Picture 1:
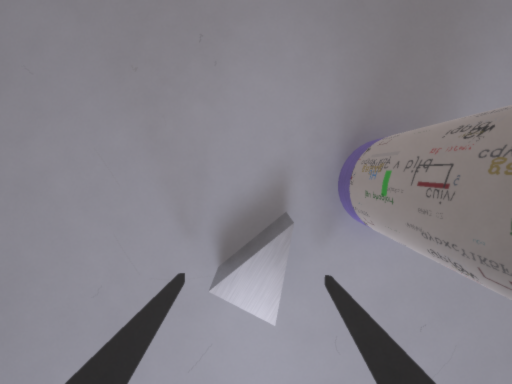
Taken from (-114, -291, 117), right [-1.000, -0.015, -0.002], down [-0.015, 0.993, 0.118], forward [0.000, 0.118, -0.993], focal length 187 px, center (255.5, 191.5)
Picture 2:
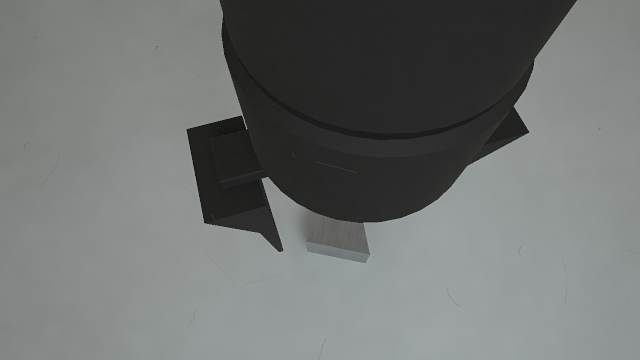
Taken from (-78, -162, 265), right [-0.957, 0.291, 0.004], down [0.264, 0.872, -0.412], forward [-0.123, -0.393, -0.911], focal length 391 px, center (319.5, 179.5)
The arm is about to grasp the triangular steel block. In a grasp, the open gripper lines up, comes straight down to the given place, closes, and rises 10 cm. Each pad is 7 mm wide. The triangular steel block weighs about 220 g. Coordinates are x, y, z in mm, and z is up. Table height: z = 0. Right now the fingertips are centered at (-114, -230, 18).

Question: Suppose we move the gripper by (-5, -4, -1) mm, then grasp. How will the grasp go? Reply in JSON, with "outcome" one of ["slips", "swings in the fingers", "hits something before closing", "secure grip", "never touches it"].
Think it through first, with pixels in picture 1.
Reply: Open fingertips: (194, 269) and (332, 271)
Their height above the table: 17 mm
Way in: clear.
The fingers overlap it by 9 mm from their tips.
Width at the pads: 29 mm
Once gripped, the pads press on it about 20° from head-on.
Weight: about 220 g
Center of mass: (258, 268), 4 mm horizontally from the middle of where it's gripped
The pads can hold that.
Answer: {"outcome": "secure grip"}

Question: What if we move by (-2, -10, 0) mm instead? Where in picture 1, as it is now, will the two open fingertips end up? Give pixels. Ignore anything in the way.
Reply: (187, 261) and (328, 263)
